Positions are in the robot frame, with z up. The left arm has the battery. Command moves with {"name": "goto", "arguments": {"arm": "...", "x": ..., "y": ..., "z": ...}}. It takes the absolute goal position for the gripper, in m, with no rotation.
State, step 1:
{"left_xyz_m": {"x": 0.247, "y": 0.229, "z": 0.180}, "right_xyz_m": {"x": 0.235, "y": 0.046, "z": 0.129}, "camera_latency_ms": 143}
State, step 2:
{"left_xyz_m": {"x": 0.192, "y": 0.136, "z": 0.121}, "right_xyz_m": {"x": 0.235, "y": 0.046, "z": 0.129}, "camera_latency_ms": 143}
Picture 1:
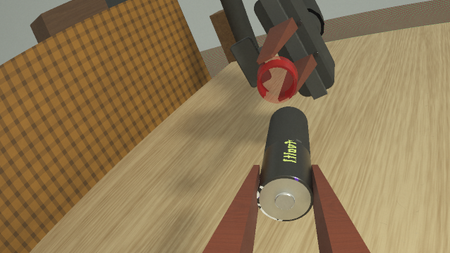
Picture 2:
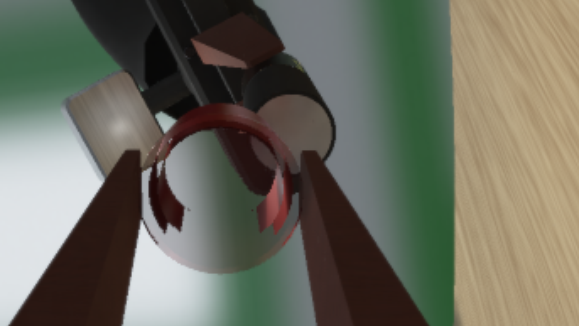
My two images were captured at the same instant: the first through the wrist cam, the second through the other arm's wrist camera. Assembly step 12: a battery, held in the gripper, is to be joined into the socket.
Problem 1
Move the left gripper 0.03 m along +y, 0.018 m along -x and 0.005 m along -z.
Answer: {"name": "goto", "arguments": {"arm": "left", "x": 0.174, "y": 0.166, "z": 0.116}}
